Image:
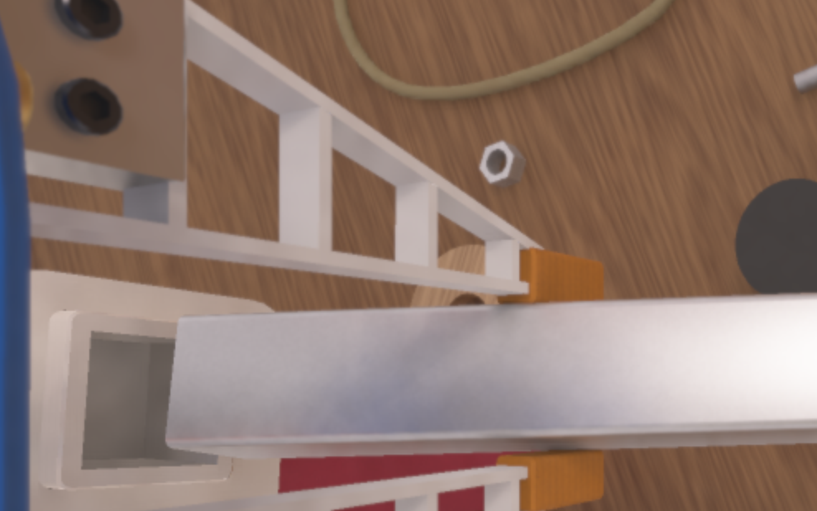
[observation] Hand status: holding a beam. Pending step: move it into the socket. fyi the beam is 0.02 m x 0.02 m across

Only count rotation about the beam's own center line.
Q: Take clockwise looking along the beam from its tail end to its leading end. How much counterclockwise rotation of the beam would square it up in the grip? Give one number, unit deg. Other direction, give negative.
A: 10

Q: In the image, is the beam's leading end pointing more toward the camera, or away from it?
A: Away

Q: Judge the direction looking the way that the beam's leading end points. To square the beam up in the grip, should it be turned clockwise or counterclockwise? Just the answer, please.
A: Counterclockwise
